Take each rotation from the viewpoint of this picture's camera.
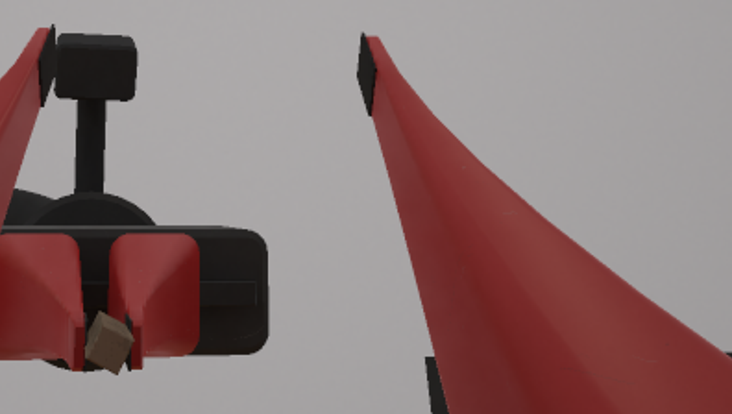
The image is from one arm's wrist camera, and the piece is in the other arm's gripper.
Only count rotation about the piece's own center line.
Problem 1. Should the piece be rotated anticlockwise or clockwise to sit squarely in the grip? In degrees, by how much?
anticlockwise, 27°
